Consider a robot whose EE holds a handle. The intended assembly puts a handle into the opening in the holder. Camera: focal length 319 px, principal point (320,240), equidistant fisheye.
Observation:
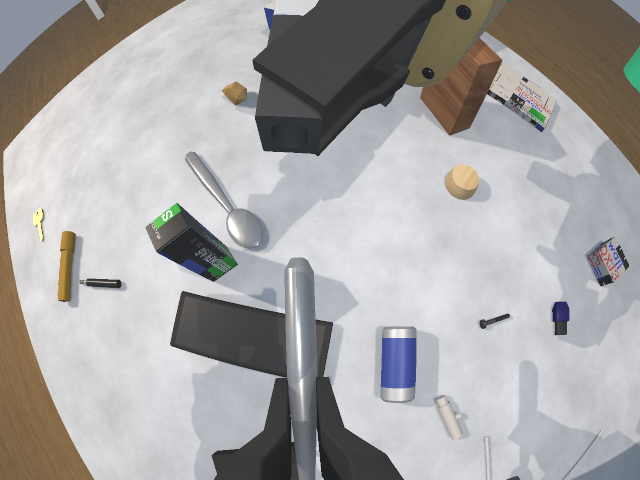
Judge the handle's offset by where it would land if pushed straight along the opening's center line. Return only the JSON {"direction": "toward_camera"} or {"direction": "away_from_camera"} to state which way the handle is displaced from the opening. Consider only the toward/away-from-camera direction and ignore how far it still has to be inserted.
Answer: {"direction": "away_from_camera"}

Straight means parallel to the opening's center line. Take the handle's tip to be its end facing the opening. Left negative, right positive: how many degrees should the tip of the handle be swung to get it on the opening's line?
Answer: 4.2°

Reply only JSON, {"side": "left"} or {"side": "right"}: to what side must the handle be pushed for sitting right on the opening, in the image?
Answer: {"side": "left"}

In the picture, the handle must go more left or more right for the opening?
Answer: More left

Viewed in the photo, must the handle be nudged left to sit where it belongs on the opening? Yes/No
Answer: Yes

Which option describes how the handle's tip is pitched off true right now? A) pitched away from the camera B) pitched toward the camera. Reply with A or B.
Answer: A

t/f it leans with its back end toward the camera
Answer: true

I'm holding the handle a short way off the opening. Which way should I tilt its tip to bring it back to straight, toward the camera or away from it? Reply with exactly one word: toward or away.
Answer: toward
